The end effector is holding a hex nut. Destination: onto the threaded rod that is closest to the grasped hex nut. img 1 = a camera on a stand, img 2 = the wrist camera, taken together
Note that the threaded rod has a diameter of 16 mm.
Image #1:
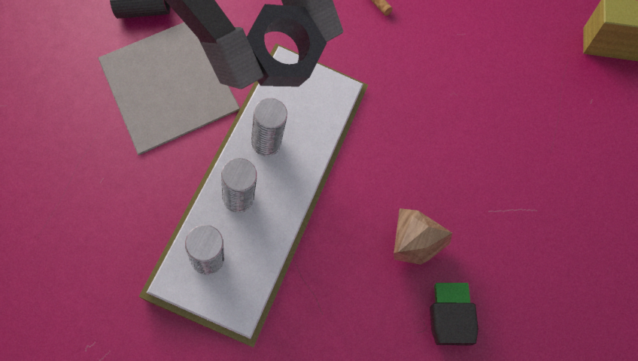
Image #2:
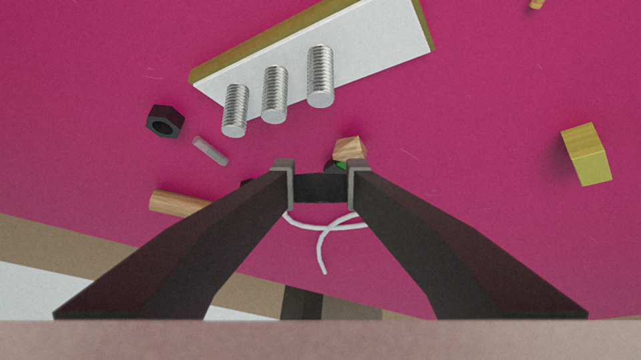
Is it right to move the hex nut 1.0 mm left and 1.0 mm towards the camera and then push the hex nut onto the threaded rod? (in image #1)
Not yet. That move goes the wrong way. Tilt the hex nut's back end 12° left and 13° away from the camera, pivoting on its leading end. Shift the hex nut 1.0 mm right and 1.0 mm towards the camera. Then slide it straight on.
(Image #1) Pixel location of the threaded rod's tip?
[270, 112]
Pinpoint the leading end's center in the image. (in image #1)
[277, 53]
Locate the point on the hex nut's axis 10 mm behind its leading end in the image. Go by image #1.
[284, 44]
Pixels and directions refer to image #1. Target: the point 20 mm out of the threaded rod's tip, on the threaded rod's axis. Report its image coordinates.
[274, 91]
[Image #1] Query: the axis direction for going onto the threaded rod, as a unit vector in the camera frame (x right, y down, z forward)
[-0.16, 0.33, 0.93]
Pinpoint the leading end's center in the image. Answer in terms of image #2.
[320, 175]
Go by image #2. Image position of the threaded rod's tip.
[320, 100]
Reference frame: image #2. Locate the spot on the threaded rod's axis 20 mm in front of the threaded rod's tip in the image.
[320, 131]
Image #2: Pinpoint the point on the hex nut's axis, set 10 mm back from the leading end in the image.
[320, 195]
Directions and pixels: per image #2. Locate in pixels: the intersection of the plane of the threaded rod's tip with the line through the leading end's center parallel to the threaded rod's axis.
[320, 99]
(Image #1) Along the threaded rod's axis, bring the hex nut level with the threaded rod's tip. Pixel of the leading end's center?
[268, 110]
